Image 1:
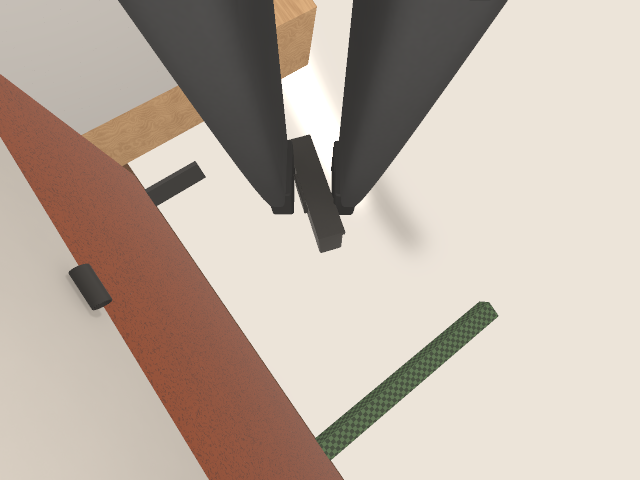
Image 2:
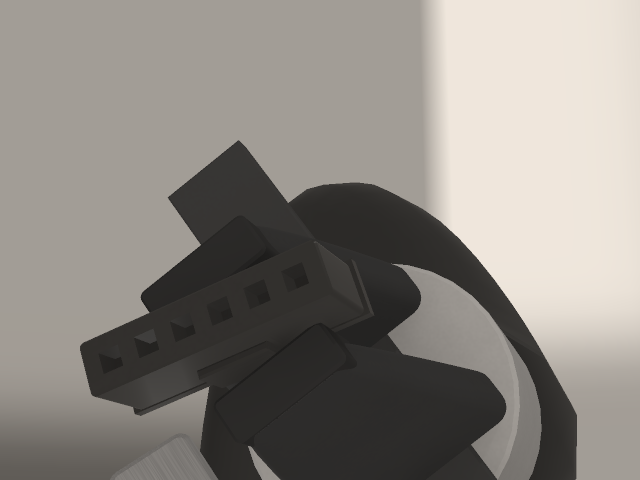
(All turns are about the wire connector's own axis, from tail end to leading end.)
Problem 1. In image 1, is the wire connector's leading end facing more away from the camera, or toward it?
Away
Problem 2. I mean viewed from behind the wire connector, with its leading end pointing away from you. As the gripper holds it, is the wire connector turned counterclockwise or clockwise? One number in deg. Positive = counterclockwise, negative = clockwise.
16
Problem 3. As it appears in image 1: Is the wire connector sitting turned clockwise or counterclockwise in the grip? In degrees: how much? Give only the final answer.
16° counterclockwise
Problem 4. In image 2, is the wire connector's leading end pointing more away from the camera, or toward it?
Toward
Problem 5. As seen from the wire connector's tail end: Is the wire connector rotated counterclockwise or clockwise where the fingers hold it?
Counterclockwise
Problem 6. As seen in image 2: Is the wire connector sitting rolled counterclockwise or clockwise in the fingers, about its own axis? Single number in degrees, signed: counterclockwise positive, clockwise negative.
-16
